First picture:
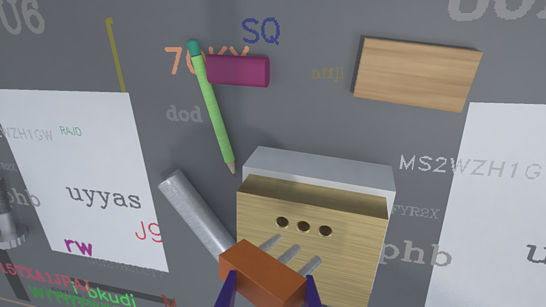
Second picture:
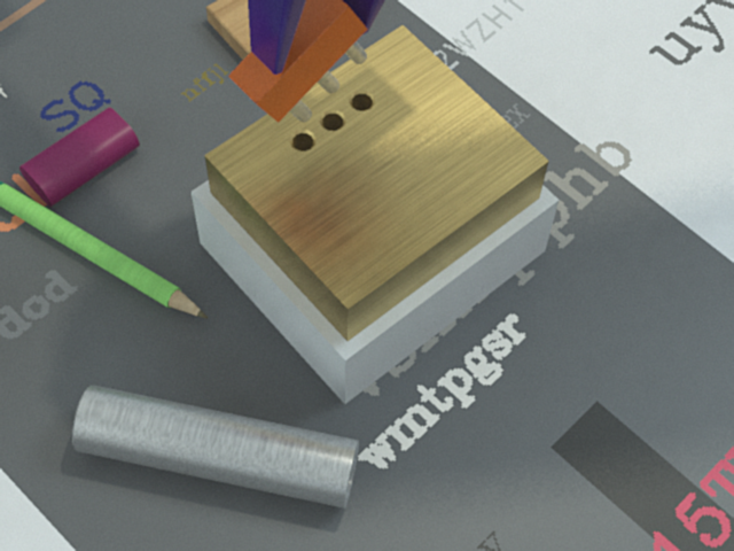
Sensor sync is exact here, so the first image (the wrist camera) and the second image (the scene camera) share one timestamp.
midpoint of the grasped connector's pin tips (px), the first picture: (297, 248)
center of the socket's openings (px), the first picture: (303, 227)
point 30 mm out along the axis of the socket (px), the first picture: (292, 266)
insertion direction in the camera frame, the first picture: [0.26, -0.40, 0.88]
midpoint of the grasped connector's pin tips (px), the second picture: (332, 86)
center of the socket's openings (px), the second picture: (332, 120)
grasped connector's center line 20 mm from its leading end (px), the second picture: (307, 61)
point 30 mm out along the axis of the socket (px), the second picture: (332, 60)
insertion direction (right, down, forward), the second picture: [-0.02, 0.48, 0.88]
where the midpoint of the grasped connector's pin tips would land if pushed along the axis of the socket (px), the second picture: (332, 120)
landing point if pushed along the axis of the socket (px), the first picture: (303, 226)

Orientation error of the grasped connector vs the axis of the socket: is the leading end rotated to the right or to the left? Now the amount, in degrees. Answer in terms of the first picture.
right, 25.2°

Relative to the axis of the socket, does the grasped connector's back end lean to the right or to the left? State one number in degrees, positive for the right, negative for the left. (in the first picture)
-25.2
